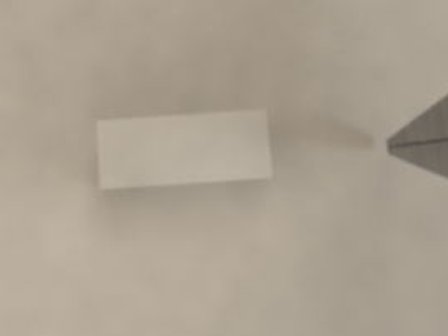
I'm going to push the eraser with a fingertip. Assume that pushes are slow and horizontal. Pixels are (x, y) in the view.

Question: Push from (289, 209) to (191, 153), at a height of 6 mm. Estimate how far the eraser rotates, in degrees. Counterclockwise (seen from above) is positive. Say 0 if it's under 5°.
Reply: 19
